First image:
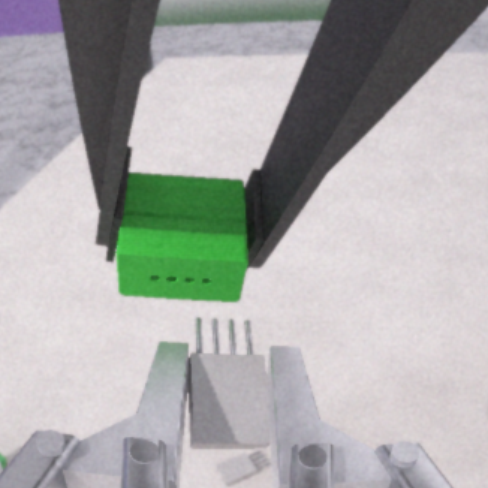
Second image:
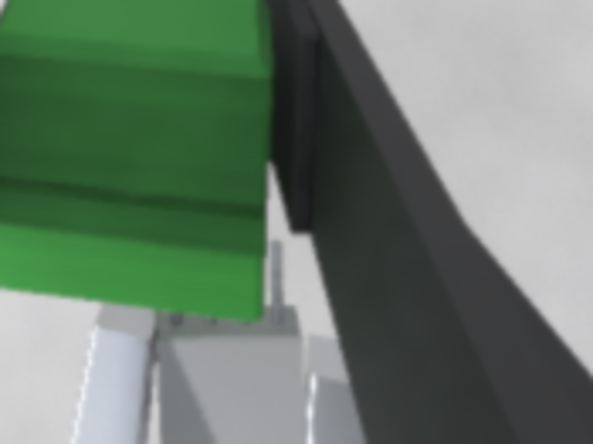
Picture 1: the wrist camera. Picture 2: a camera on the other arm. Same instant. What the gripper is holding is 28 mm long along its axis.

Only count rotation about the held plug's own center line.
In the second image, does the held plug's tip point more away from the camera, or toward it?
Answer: toward

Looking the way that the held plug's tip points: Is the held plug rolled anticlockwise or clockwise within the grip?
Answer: clockwise

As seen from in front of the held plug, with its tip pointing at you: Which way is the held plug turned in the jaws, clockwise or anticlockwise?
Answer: anticlockwise

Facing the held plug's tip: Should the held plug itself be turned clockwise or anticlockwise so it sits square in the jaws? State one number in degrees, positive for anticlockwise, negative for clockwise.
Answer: -11
